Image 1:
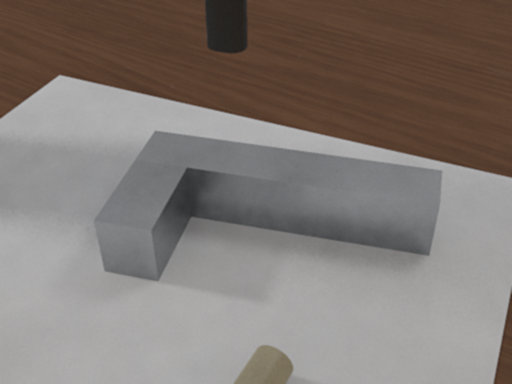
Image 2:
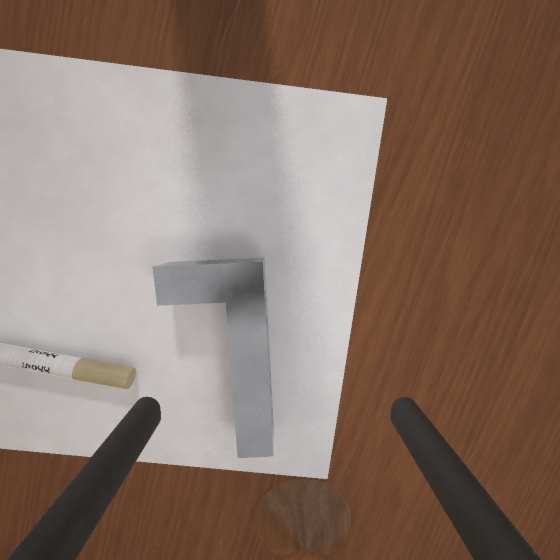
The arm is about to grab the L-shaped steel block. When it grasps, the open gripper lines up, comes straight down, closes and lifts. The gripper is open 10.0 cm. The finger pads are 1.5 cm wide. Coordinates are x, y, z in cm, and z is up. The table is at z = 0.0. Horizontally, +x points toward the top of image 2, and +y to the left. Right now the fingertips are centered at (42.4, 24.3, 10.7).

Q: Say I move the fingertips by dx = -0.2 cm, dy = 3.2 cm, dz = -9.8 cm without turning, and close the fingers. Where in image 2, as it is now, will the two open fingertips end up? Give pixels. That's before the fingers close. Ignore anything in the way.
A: (167, 338) and (300, 338)

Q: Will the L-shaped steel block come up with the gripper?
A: Yes

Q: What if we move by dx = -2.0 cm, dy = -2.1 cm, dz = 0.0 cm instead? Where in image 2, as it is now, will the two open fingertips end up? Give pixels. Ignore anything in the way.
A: (212, 452) and (435, 452)

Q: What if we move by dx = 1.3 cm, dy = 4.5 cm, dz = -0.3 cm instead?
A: (58, 381) and (288, 382)

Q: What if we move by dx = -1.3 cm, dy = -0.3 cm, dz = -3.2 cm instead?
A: (189, 400) and (372, 400)

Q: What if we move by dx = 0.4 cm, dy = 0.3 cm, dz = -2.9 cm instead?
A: (175, 372) and (365, 372)

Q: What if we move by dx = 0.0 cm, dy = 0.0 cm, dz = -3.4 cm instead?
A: (184, 375) and (368, 376)

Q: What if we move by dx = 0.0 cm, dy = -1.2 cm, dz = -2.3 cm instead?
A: (201, 385) and (396, 385)

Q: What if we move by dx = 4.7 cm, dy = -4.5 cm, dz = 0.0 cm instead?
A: (263, 307) and (506, 308)

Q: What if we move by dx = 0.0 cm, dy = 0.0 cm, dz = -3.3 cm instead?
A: (183, 376) and (368, 377)
